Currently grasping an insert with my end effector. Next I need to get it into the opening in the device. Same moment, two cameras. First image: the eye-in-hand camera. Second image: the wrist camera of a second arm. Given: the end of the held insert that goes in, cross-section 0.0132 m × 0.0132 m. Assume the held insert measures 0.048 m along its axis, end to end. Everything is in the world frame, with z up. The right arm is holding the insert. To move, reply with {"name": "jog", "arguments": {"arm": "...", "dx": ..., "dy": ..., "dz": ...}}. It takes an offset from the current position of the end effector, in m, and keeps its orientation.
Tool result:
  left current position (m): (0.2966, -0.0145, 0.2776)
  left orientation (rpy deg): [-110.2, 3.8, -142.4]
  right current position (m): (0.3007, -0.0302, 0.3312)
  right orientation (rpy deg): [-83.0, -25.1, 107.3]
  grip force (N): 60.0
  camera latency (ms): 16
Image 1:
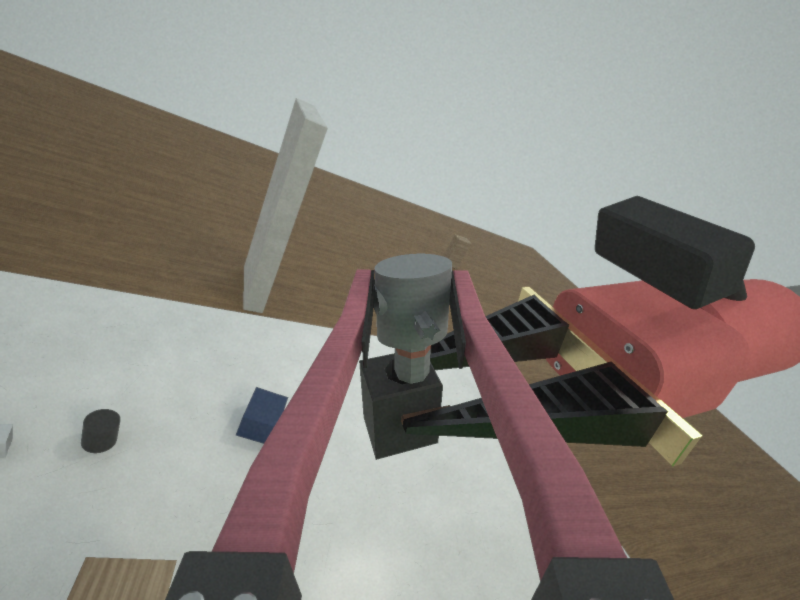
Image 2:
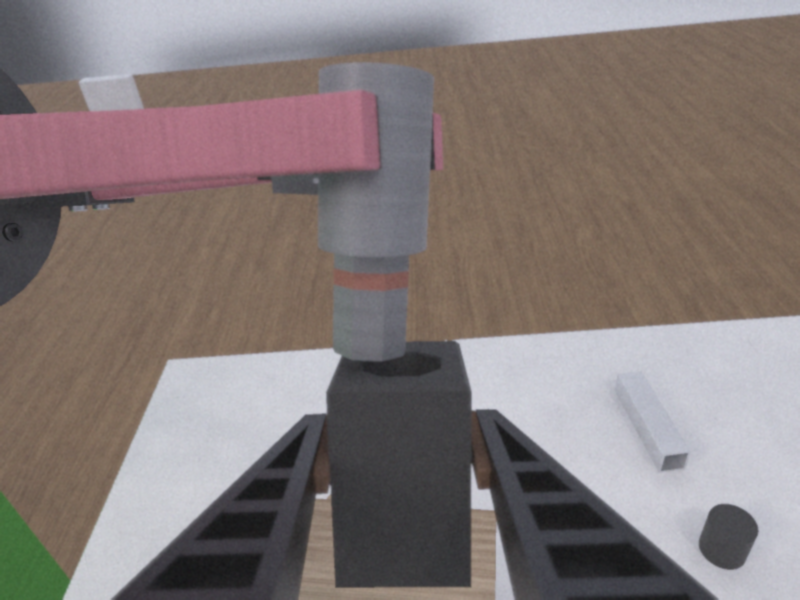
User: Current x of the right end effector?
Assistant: 0.3007 m
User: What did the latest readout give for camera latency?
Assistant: 16 ms
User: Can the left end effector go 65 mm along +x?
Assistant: {"name": "jog", "arguments": {"arm": "left", "dx": 0.0650, "dy": 0.0000, "dz": 0.0000}}
